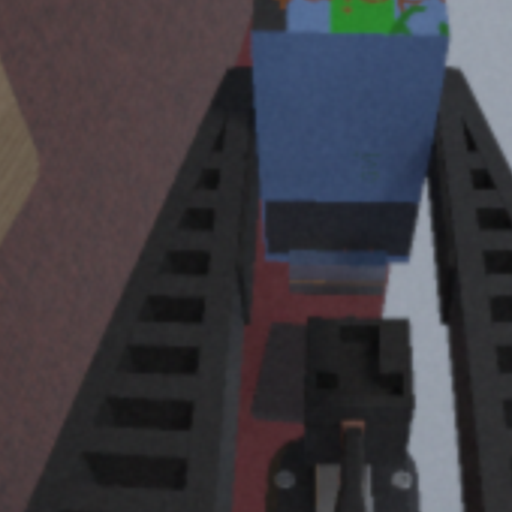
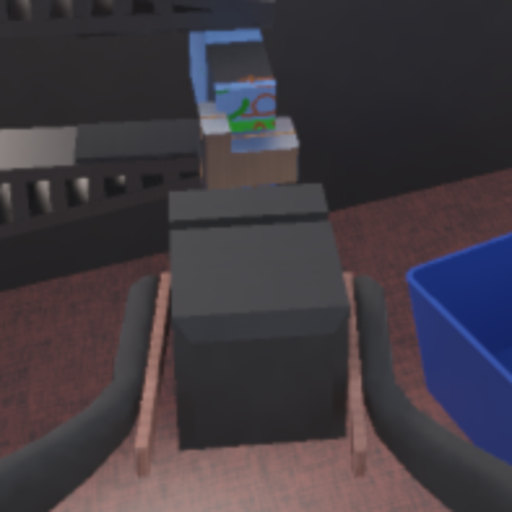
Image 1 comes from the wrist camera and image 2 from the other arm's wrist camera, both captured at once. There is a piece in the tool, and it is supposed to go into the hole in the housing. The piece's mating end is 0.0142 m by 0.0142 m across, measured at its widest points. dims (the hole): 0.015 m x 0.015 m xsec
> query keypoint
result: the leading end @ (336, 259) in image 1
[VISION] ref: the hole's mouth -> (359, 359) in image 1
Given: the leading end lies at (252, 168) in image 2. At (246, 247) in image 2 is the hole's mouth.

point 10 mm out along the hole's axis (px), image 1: (361, 328)
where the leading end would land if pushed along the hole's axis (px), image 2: (267, 275)
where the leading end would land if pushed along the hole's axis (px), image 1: (333, 346)
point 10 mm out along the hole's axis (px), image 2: (241, 203)

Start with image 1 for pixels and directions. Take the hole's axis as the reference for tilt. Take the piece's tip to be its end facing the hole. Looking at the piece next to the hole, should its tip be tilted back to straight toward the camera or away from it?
Its tip should be tilted back toward the camera.
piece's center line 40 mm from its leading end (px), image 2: (221, 47)

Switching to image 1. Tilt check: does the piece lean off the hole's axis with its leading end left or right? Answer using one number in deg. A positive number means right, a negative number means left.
-1

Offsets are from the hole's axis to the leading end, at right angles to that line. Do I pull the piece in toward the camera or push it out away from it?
Pull it in toward the camera, 2 mm.

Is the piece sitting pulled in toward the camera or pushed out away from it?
Pushed out away from the camera, 2 mm.
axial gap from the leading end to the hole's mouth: 26 mm

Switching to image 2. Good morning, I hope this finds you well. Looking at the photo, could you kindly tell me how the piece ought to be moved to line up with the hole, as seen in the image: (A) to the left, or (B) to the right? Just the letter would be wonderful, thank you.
A

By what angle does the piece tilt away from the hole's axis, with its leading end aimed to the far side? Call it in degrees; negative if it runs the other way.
1

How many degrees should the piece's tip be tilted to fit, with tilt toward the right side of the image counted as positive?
-3°
